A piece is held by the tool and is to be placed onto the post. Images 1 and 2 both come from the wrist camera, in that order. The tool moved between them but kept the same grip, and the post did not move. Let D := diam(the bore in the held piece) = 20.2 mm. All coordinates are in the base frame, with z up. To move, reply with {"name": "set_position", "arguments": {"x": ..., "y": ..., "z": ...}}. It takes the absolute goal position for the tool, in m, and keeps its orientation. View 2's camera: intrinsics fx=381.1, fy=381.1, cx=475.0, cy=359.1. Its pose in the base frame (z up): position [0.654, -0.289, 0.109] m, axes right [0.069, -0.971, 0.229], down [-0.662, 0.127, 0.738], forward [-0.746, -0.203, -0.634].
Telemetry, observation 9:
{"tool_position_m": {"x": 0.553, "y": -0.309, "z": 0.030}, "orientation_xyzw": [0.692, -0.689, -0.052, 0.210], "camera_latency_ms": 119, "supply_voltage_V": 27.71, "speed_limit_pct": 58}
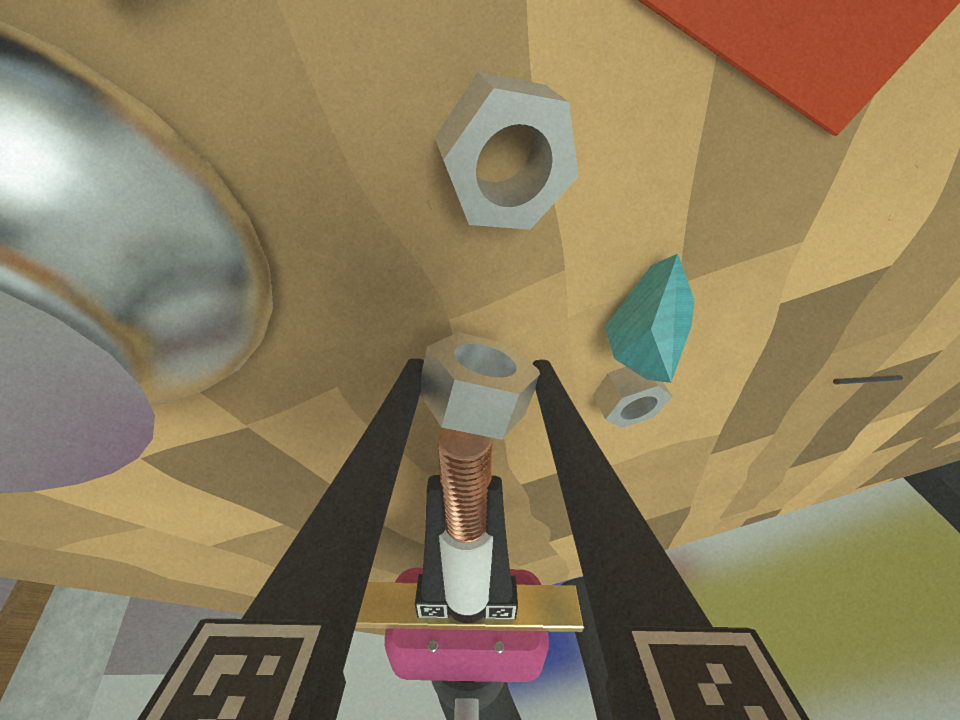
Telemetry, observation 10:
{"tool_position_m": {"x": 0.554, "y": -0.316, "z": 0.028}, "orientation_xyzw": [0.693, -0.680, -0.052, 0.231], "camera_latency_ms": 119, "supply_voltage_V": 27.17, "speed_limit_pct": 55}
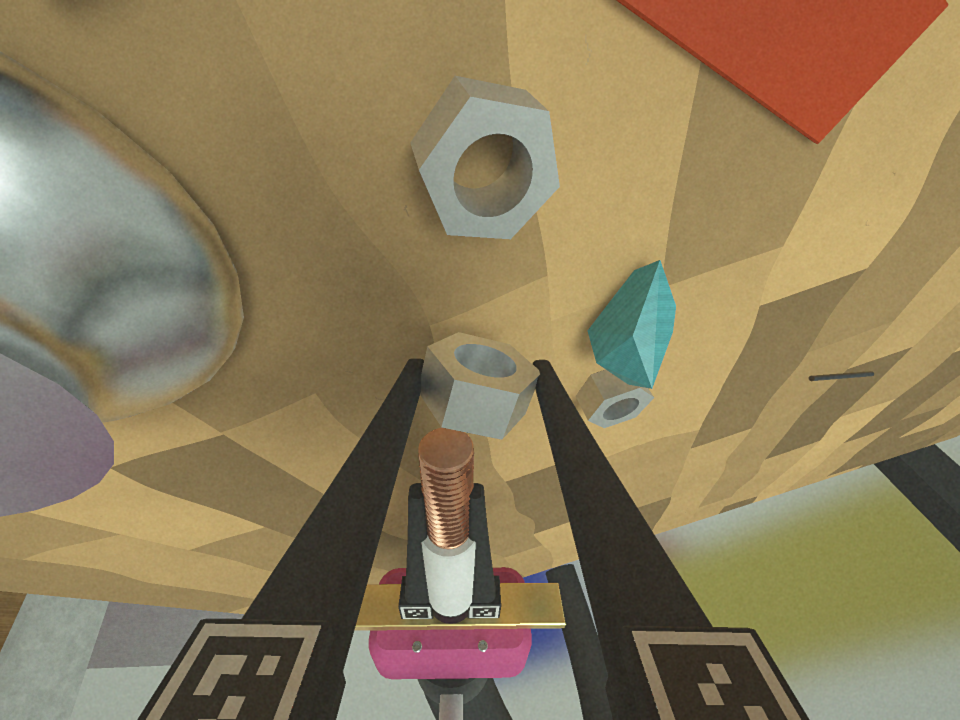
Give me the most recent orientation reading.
[0.693, -0.680, -0.052, 0.231]
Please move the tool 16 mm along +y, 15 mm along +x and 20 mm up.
{"name": "set_position", "arguments": {"x": 0.569, "y": -0.300, "z": 0.048}}
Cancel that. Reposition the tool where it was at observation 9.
{"name": "set_position", "arguments": {"x": 0.553, "y": -0.309, "z": 0.030}}
